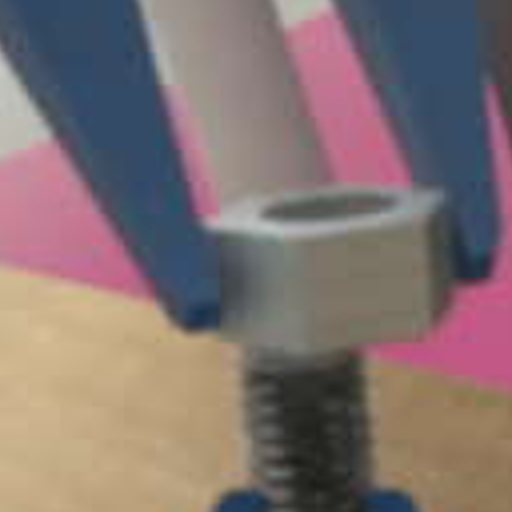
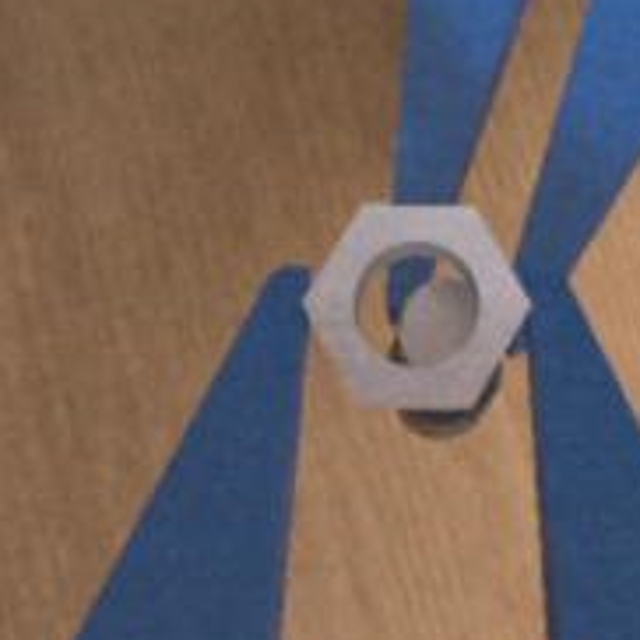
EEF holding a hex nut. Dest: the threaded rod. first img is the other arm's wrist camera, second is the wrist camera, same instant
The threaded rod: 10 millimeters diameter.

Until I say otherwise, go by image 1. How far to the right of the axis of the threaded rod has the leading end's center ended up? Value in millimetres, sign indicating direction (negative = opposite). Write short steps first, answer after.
Leading end at [338, 322], threaded rod at [298, 343]
Gap along the axis ≈ 1.4 mm
Pushed straight on, it lands at [340, 341]
Its miss has a component of 42.2 px to the right
Scale that way ≈ 13.59 px/mm
Offset = 42.2 / 13.59 = 3.1 mm
=> 3.1
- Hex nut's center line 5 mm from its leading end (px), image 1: [332, 255]
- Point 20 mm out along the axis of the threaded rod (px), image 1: [269, 71]
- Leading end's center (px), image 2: [418, 314]
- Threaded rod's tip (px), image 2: [451, 331]
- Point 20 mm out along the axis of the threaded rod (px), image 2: [456, 302]
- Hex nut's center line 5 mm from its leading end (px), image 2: [417, 308]
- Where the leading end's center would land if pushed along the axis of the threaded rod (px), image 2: [418, 316]
